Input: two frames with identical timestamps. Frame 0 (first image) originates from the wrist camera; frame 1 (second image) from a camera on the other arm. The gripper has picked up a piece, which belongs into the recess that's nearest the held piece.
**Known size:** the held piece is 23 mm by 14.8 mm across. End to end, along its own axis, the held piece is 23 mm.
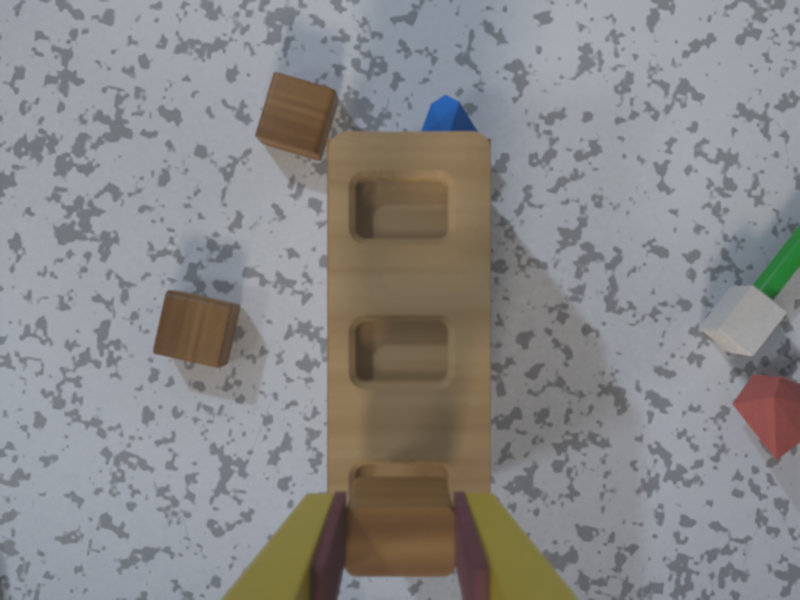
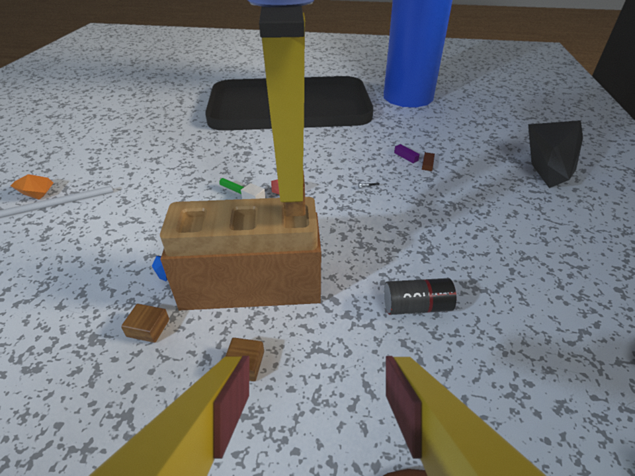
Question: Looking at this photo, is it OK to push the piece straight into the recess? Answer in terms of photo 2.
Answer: Yes. It's lined up and straight, so push it straight in.
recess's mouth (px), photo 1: (401, 496)
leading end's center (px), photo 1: (399, 506)
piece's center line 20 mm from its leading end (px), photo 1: (399, 535)
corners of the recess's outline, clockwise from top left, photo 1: (354, 465), (449, 465), (449, 528), (354, 528)
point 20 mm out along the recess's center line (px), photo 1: (401, 523)
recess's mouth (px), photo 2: (295, 215)
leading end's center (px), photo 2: (294, 206)
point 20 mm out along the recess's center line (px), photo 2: (294, 193)
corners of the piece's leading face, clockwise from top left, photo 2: (284, 197), (304, 196), (305, 215), (284, 216)
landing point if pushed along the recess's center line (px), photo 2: (295, 216)
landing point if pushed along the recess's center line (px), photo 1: (400, 495)
